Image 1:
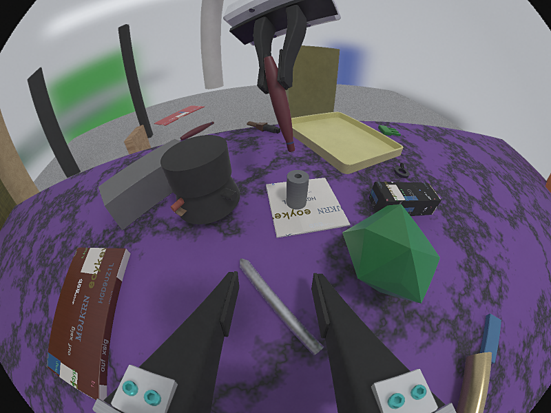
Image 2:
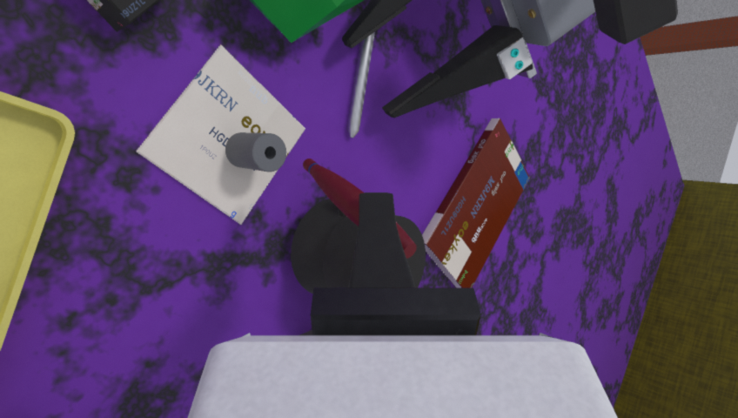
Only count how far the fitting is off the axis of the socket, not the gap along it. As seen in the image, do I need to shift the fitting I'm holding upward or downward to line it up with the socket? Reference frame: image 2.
upward
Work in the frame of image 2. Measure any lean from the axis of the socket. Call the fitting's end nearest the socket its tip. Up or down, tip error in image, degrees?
Up 21°
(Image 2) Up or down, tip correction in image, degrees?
Down 21°
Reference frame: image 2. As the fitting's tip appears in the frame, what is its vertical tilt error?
Tip tilted up
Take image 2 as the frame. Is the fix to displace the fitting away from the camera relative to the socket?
No
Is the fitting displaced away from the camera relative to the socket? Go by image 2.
Yes
